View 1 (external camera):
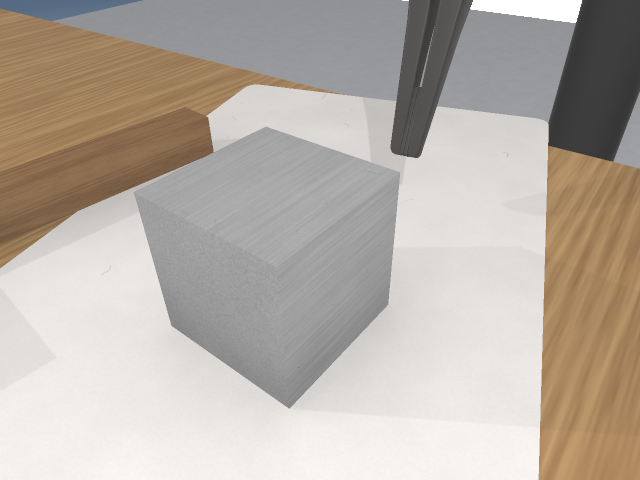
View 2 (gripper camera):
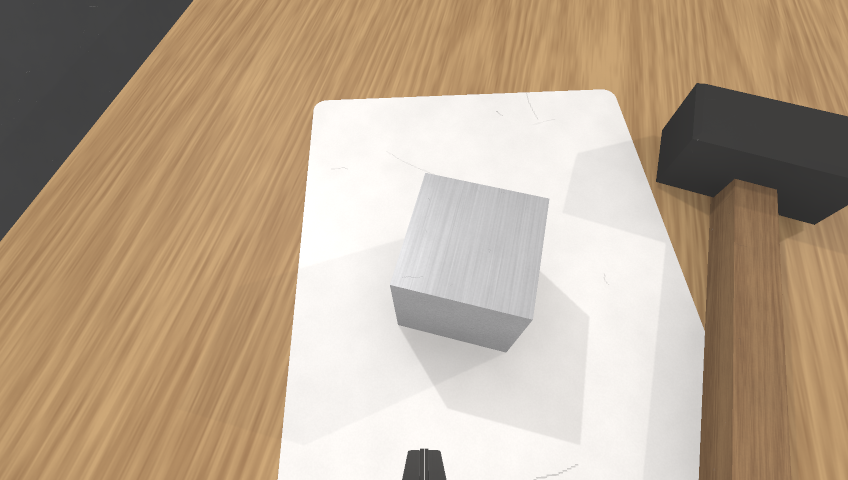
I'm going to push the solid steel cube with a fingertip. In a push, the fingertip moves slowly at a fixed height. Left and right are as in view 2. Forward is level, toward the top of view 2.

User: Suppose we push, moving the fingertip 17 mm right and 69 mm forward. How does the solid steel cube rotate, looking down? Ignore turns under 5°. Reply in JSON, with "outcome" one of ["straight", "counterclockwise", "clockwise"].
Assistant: {"outcome": "straight"}
